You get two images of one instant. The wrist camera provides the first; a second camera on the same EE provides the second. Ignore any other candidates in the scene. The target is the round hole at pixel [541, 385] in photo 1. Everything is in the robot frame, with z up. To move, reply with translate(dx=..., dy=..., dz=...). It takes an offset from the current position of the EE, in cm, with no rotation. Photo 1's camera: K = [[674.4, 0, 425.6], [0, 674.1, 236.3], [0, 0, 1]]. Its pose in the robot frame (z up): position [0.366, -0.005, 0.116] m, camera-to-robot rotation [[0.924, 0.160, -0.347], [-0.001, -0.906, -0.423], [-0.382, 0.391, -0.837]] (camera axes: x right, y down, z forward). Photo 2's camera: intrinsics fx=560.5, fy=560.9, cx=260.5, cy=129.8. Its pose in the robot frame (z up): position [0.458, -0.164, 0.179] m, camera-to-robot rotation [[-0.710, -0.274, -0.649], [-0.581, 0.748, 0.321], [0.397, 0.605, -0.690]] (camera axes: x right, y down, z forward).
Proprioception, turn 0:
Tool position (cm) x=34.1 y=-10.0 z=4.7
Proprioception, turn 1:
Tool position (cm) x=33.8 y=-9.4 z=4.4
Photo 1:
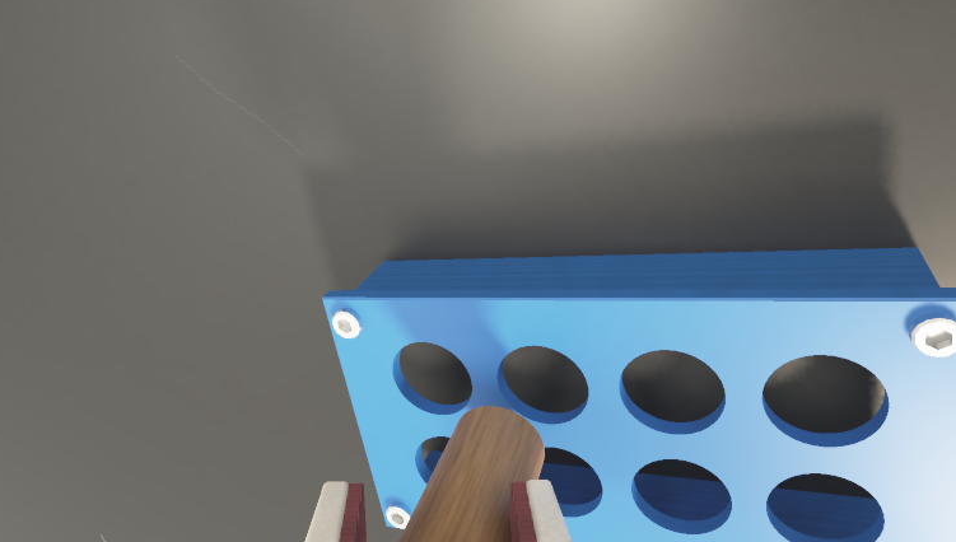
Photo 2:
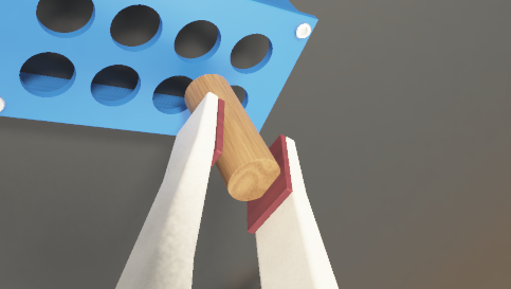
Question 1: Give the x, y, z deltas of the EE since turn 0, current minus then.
x=-0.3 y=0.6 z=-0.3
